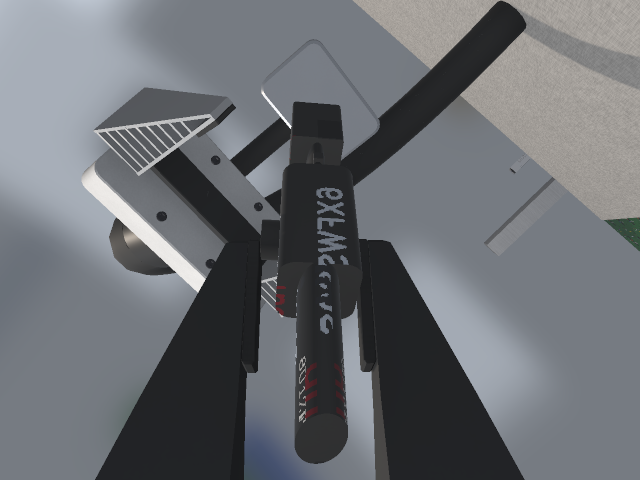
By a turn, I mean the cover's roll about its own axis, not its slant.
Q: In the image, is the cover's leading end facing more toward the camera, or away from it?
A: away
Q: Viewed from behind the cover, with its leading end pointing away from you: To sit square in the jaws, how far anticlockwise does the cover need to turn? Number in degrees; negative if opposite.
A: 5.1
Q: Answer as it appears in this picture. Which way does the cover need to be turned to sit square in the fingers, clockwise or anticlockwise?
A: anticlockwise
